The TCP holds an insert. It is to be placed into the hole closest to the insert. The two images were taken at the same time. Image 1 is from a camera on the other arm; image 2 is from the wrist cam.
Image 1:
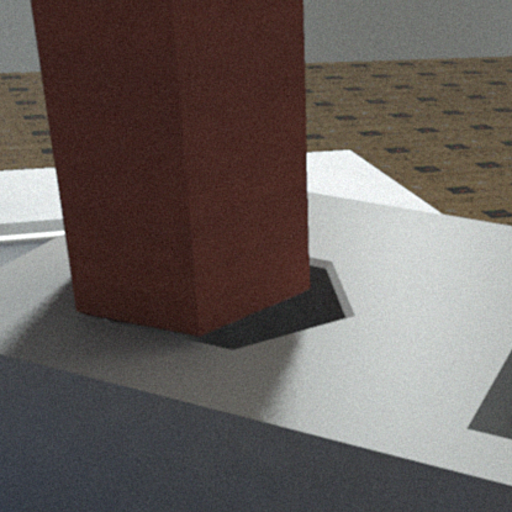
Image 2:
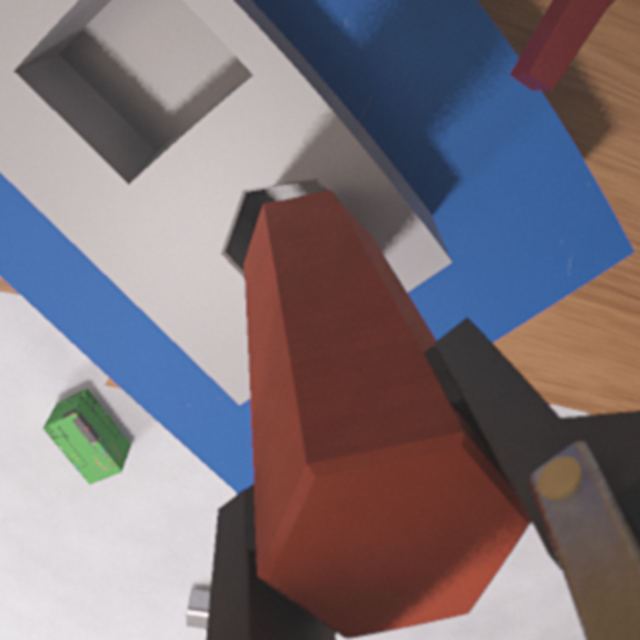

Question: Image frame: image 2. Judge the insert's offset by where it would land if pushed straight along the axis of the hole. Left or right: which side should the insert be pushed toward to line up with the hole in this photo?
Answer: left
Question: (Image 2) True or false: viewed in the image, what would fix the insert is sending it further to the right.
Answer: False
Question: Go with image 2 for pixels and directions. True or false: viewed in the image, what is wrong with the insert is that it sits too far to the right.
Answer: True
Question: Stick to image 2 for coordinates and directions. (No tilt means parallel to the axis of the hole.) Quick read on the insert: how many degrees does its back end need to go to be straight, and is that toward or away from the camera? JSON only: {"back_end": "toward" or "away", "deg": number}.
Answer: {"back_end": "away", "deg": 4.8}
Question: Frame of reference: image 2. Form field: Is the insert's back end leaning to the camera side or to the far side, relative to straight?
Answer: The back end leans 4.8° to the camera side.
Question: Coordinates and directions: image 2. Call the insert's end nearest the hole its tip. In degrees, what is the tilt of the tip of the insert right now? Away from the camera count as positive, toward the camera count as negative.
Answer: +4.8°
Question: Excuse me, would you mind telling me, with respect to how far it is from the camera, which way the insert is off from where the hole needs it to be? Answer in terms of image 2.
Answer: Too far from the camera
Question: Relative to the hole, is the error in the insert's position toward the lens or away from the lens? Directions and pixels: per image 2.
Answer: Away from the lens
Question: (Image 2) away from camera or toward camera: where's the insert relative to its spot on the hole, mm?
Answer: away from camera, 0.6 mm
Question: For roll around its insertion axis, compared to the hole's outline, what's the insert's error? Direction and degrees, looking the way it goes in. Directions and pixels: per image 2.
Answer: Counterclockwise 1.7°
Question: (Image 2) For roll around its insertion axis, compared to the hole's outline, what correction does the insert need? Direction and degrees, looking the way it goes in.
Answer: Clockwise 1.7°
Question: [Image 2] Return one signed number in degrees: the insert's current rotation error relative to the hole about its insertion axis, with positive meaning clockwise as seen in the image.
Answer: -1.7
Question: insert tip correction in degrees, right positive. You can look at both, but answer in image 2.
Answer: 6.6
